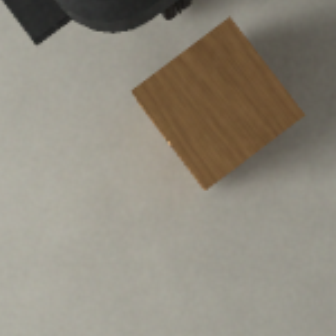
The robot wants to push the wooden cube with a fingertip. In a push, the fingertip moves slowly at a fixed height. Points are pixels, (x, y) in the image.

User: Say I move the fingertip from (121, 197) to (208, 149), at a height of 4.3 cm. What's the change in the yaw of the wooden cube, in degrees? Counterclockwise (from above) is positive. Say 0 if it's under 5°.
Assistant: 11
